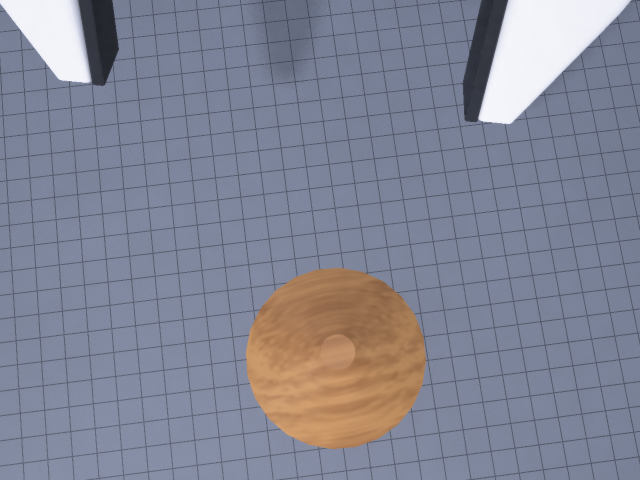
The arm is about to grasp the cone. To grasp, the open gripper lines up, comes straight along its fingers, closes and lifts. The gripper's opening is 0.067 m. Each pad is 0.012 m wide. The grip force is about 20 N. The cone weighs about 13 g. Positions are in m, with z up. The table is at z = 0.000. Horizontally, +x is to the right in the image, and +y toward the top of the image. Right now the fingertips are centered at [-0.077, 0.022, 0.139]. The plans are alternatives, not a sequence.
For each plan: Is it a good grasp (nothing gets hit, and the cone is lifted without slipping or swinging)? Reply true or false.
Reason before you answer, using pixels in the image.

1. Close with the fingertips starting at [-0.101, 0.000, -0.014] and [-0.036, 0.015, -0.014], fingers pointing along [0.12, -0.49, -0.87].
Open fingertips: [228, 306] and [410, 264]
Their height above the table: -0.014 m
Way in: a finger hits the table at [406, 219].
Answer: false

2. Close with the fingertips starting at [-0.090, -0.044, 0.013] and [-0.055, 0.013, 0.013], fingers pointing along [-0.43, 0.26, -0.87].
Open fingertips: [253, 434] and [363, 256]
Their height above the table: 0.013 m
Way in: clear.
The fingers overlap it by 0.010 m from their tips.
They meet a corner or a slope.
That's too steep for friction to hold.
Answer: false
